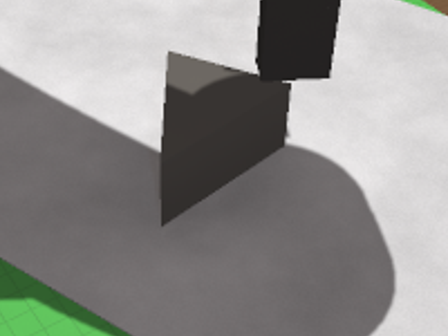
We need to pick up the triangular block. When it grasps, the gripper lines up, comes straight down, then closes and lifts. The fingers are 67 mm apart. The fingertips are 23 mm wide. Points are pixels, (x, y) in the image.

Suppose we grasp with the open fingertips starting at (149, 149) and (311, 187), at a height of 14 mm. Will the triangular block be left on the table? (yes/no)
no
